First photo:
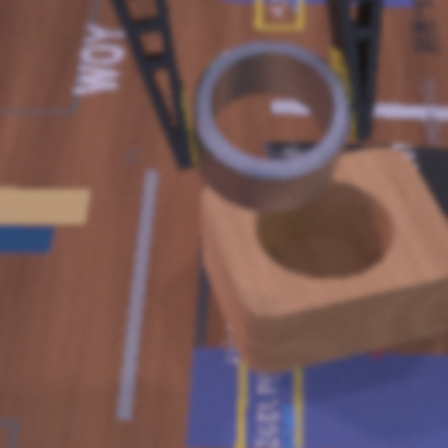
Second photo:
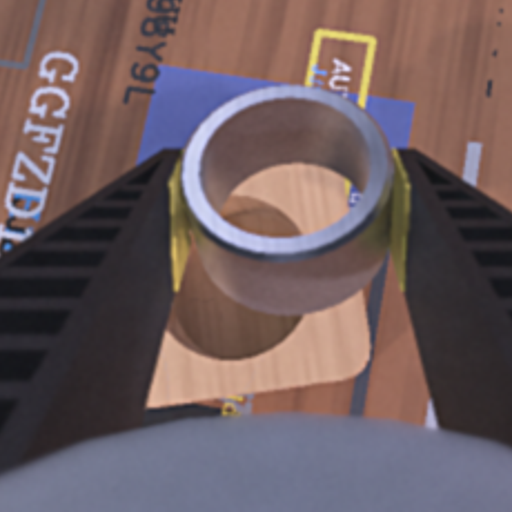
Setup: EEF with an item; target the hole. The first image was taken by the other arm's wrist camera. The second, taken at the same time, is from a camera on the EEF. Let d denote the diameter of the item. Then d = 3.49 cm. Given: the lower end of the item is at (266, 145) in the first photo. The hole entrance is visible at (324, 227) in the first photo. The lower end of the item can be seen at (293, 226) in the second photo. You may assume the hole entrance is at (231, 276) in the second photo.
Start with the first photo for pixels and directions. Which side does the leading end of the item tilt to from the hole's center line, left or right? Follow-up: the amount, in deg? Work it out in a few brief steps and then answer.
Leading end at (266, 145)
10 mm back along its center line: (269, 124)
If it were straight, that would be at (267, 112)
The difference has a component of 3.2 px right
At about 4.41 px/mm, that's 3.2 / 4.41 = 0.7 mm
Its rear end leans asin(0.7 / 10) = 4° that way, so its leading end points left
So: 4° left

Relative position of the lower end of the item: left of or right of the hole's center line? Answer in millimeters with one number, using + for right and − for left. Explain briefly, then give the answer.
Leading end at (266, 145), hole at (324, 227)
Gap along the axis ≈ 34.7 mm
Pushed straight in, it lands at (263, 246)
Its miss has a component of 60.0 px left
Scale that way ≈ 3.9 px/mm
Offset = 60.0 / 3.9 = 15.4 mm
So: -15.4

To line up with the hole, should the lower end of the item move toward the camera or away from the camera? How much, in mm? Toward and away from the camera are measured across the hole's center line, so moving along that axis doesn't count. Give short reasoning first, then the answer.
Leading end at (266, 145), hole at (324, 227)
Gap along the axis ≈ 34.7 mm
Pushed straight in, it lands at (263, 246)
Its miss has a component of 21.8 px toward the camera
Scale that way ≈ 2.81 px/mm
Offset = 21.8 / 2.81 = 7.8 mm
So: 7.8 mm away

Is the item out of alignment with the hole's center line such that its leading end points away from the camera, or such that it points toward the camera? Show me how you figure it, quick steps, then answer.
Leading end at (266, 145)
10 mm back along its center line: (269, 124)
If it were straight, that would be at (267, 112)
The difference has a component of 9.9 px toward the camera
At about 2.86 px/mm, that's 9.9 / 2.86 = 3.5 mm
Its rear end leans asin(3.5 / 10) = 20° that way, so its leading end points away from the camera
So: away
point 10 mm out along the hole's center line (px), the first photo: (326, 200)
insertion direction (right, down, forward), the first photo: [-0.03, 0.58, 0.82]
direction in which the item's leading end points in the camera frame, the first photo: [-0.08, 0.25, 0.96]
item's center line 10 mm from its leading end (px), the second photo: (288, 195)
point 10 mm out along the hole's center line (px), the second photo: (223, 270)
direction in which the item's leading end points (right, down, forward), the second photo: [0.08, 0.55, 0.83]
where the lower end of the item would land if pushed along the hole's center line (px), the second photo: (307, 256)

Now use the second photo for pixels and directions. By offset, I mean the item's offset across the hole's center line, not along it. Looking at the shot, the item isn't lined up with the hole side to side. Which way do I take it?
Left

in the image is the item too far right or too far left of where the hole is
too far right
